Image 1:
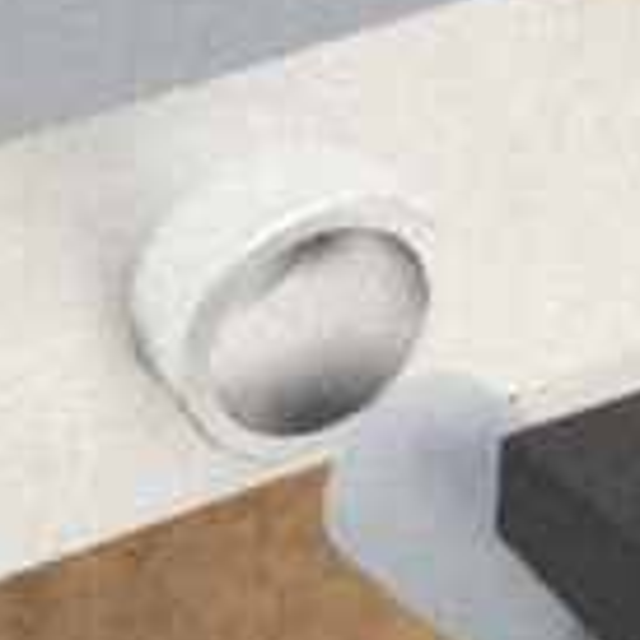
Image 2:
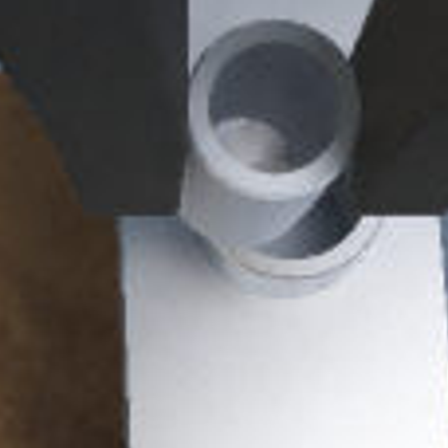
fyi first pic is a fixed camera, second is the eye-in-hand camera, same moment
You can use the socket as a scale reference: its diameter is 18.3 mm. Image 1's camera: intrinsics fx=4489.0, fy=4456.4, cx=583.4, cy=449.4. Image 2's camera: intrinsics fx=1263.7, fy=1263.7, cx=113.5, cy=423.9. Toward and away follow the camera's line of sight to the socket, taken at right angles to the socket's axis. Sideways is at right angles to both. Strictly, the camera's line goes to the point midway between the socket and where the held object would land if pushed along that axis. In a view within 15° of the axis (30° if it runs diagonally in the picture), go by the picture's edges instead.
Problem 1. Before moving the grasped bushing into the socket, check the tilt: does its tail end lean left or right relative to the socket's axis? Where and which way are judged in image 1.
Right
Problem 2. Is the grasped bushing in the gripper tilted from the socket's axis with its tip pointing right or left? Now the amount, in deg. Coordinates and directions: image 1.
Left, 8 deg
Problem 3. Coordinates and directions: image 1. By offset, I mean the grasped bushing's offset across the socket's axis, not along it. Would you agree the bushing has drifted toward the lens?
No
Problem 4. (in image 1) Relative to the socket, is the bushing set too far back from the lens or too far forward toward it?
Too far back from the lens, 7 mm.
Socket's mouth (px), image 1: [321, 332]
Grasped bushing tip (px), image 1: [411, 467]
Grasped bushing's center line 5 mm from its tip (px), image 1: [455, 500]
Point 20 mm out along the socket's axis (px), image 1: [461, 482]
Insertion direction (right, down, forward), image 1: [-0.53, -0.54, 0.65]
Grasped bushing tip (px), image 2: [240, 172]
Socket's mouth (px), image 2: [290, 184]
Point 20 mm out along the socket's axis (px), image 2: [318, 112]
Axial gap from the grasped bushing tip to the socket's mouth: 9 mm
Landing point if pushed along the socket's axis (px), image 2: [232, 203]
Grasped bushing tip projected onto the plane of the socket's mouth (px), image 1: [346, 397]
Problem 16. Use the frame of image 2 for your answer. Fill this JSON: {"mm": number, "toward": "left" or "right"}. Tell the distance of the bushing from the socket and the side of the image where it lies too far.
{"mm": 6, "toward": "left"}
